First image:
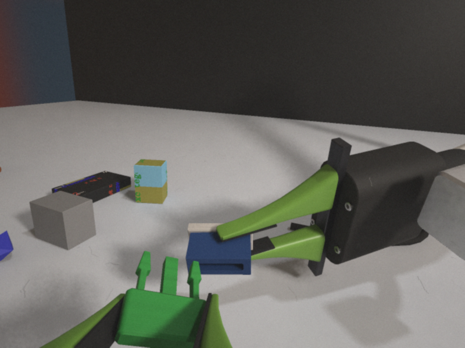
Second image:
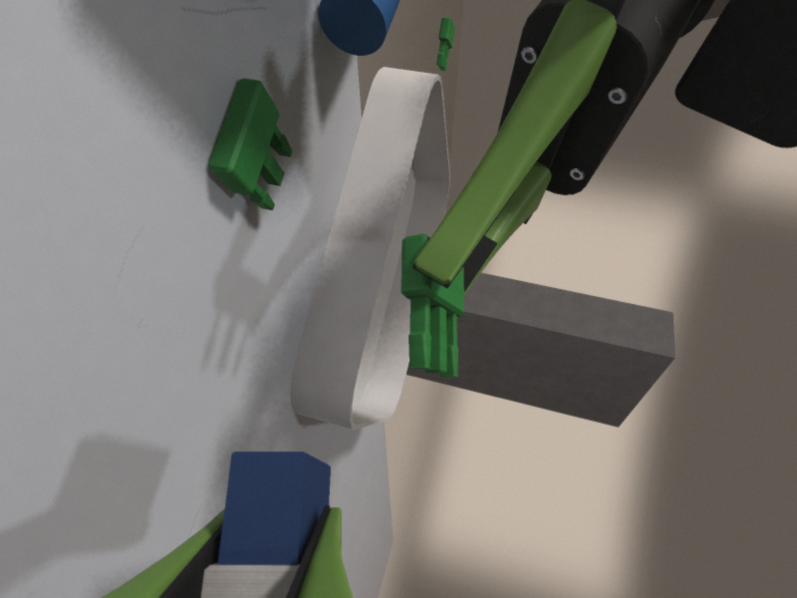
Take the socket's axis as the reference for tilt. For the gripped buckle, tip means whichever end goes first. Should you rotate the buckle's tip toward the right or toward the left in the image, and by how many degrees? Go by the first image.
Toward the right, 7°
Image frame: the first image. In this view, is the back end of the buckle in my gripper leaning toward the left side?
No
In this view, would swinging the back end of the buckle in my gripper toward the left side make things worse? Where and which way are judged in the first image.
No
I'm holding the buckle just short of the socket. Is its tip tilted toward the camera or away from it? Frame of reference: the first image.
Away from the camera.
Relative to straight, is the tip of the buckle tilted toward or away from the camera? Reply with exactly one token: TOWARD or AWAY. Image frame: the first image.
AWAY
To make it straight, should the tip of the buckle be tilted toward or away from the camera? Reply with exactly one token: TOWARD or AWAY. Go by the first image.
TOWARD
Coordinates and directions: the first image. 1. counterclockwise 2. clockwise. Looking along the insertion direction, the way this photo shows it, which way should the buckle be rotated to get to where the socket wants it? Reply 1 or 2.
1
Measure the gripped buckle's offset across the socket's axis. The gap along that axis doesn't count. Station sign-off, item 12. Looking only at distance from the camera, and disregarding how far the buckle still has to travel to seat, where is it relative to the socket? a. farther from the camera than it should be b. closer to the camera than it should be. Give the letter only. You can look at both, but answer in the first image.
b
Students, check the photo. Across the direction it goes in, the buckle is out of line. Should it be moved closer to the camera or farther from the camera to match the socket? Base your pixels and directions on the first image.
Farther
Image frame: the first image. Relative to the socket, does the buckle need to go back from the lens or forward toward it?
Back from the lens, 27.9 mm.
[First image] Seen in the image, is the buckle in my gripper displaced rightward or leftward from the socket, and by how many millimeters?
Leftward, 21.3 mm
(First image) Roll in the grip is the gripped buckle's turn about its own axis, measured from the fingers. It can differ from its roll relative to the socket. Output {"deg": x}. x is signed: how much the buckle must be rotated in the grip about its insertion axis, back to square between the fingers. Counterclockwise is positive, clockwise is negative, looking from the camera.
{"deg": 25}
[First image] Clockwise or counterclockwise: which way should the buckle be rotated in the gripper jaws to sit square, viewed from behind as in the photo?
Counterclockwise
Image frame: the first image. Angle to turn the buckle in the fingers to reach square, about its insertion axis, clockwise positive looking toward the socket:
-25°
